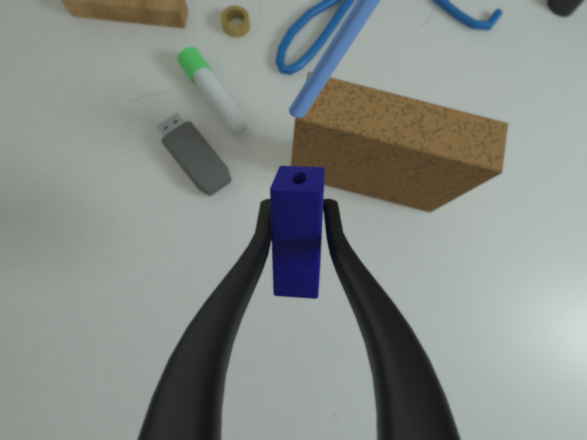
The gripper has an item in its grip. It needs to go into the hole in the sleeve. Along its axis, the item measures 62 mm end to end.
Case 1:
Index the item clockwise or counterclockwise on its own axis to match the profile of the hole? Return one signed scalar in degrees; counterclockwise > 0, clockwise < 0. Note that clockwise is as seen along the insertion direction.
10.4
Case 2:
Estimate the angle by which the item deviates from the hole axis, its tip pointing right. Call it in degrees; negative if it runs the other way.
-32.8
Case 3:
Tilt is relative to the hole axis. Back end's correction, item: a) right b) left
b
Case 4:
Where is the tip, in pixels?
[295, 113]
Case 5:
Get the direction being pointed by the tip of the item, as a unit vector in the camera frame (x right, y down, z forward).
[-0.55, 0.72, 0.42]
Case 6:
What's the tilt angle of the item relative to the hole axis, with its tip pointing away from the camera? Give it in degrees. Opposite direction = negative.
2.5
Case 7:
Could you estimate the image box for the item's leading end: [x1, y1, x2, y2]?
[287, 108, 303, 118]
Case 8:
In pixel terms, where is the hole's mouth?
[299, 177]
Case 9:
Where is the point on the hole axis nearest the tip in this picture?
[300, 106]
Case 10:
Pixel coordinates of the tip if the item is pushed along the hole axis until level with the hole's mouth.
[295, 191]
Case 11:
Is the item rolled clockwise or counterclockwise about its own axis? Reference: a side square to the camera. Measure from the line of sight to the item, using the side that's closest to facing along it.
Clockwise
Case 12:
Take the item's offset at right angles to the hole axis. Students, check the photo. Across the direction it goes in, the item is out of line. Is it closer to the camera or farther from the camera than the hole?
Closer
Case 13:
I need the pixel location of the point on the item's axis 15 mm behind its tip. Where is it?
[334, 53]
